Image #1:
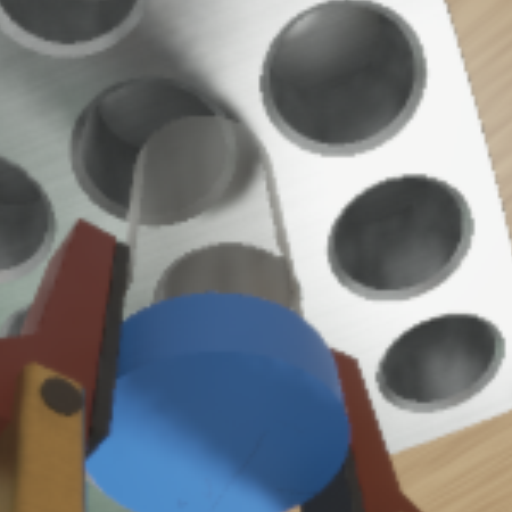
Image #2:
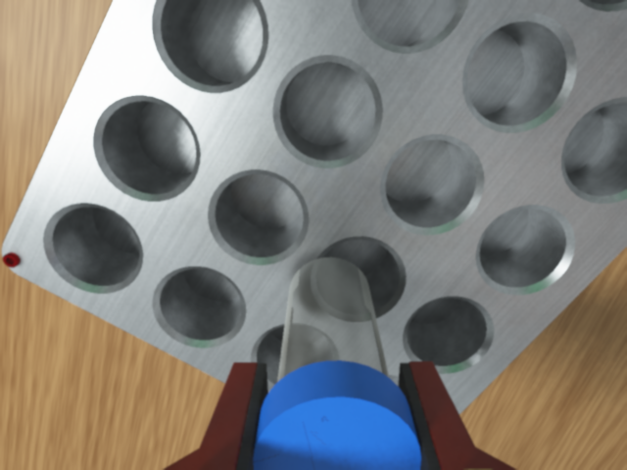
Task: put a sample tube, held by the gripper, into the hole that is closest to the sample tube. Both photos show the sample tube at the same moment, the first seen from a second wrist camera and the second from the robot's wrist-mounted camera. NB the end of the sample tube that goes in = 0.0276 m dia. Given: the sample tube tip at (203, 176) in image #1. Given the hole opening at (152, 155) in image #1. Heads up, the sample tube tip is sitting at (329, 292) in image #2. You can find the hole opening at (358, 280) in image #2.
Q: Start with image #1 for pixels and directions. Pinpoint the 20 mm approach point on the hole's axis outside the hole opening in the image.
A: (148, 205)
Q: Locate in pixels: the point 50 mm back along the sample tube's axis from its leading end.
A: (210, 340)
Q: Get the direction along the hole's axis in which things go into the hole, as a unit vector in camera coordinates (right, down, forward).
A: [0.00, -0.36, 0.93]
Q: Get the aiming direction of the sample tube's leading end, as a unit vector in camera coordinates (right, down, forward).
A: [0.00, -0.36, 0.93]
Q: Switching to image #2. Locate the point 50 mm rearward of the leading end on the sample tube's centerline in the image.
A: (333, 390)
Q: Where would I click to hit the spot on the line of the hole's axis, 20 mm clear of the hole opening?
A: (363, 310)
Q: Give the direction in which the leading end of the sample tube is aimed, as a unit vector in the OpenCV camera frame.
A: [0.00, -0.36, 0.93]
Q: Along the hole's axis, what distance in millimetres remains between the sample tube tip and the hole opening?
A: 3.3 mm
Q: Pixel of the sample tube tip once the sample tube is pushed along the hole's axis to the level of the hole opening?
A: (328, 288)
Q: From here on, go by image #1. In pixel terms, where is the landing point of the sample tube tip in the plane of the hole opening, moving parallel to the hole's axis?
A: (203, 169)
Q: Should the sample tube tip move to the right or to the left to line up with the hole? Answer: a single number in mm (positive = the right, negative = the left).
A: -10.2
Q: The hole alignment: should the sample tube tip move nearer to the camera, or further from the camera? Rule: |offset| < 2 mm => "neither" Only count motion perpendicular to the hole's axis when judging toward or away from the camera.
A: nearer
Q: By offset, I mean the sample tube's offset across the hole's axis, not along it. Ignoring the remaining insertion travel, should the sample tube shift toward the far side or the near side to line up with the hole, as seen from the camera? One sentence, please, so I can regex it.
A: It should shift toward the near side.
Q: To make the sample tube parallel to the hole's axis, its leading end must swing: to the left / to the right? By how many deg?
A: 0°
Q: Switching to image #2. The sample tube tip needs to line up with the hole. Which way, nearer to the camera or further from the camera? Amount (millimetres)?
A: nearer, 1.6 mm
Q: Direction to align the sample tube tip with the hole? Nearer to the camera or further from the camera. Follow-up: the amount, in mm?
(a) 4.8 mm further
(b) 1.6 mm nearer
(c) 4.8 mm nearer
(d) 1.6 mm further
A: b
